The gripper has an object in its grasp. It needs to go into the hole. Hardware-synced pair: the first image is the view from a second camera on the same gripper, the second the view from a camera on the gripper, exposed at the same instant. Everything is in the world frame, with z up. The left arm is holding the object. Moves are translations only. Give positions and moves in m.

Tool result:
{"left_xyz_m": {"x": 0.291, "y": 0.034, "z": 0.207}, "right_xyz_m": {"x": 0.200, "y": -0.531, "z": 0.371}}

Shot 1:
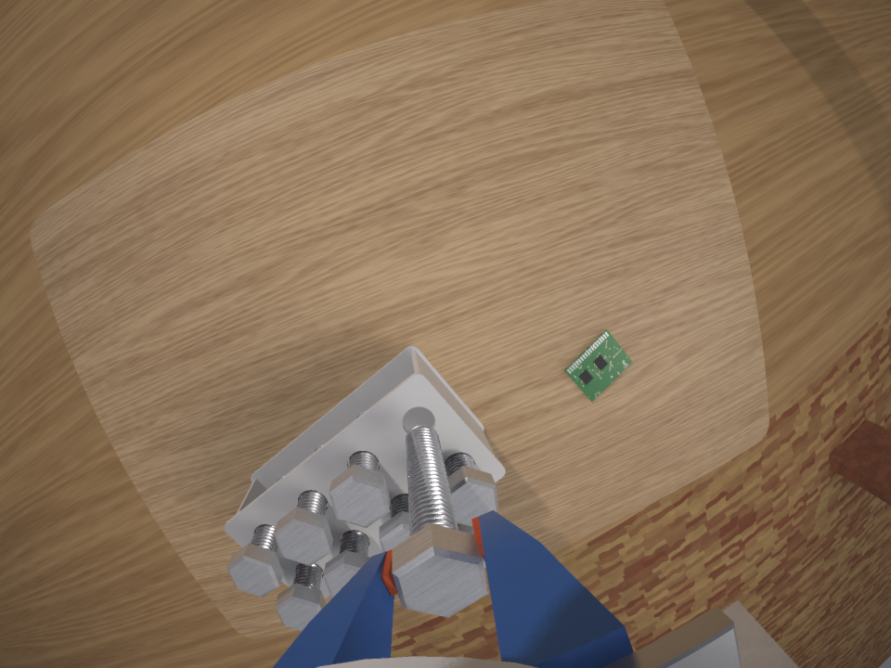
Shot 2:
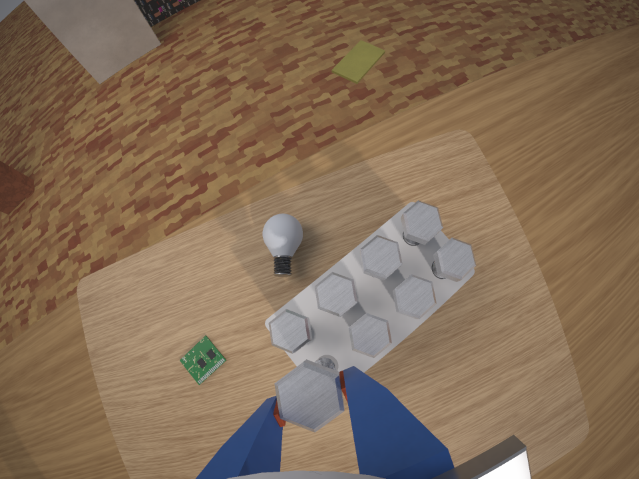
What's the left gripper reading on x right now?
0.291
